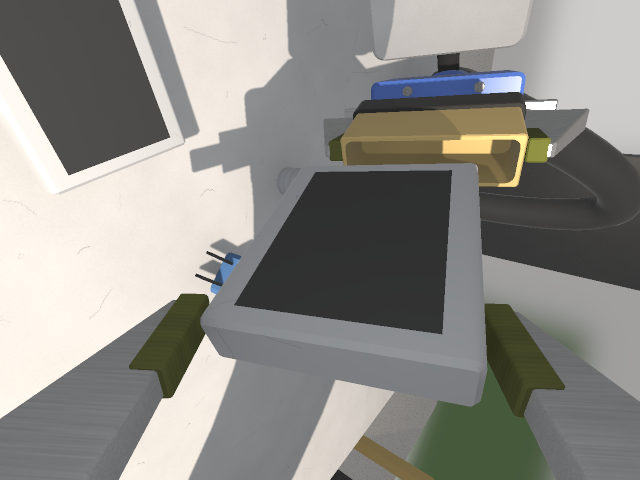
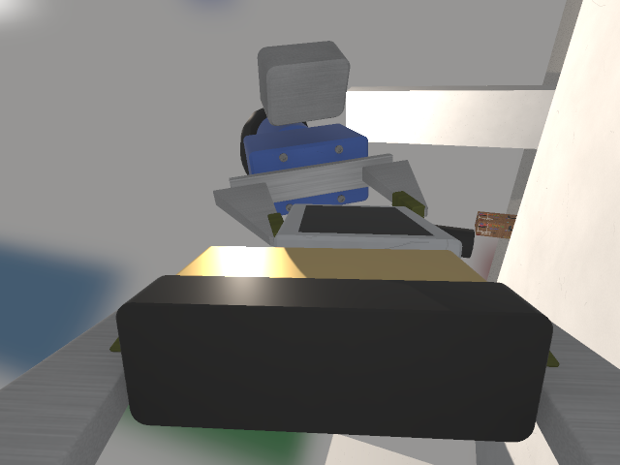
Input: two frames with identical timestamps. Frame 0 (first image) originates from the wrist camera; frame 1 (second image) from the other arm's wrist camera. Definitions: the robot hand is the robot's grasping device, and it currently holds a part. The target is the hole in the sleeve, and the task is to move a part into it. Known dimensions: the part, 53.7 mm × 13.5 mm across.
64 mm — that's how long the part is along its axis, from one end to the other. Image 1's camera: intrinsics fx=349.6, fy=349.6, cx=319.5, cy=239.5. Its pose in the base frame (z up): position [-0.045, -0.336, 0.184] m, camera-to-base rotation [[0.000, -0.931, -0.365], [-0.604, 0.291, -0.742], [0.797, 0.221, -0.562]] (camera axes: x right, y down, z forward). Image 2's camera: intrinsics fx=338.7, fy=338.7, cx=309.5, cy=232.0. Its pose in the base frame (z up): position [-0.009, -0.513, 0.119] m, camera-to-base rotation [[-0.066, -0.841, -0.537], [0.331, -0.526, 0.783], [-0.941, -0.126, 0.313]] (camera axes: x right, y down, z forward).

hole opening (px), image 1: (425, 161)
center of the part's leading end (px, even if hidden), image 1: (383, 182)
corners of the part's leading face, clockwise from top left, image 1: (304, 167), (473, 164), (470, 198), (311, 196)
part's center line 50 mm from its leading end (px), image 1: (344, 303)
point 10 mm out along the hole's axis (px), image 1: (421, 176)
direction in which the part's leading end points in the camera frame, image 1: [0.30, -0.64, 0.71]
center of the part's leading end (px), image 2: (366, 261)
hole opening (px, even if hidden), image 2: (327, 283)
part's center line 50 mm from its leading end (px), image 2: (351, 225)
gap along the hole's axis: 15 mm
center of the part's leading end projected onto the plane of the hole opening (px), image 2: (373, 281)
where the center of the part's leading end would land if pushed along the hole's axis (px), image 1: (392, 159)
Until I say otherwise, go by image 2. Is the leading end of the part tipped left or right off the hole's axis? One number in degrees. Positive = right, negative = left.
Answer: 1
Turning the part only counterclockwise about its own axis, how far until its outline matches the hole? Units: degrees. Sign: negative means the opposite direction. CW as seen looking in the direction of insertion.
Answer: -1
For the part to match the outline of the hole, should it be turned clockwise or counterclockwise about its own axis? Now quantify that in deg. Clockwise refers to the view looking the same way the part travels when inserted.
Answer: clockwise, 1°
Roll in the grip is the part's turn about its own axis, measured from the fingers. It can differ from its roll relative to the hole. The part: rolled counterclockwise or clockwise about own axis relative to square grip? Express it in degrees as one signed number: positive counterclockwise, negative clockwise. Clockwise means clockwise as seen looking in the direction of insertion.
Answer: 9
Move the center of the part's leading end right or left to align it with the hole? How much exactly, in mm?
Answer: left, 11 mm
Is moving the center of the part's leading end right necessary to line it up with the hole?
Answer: no
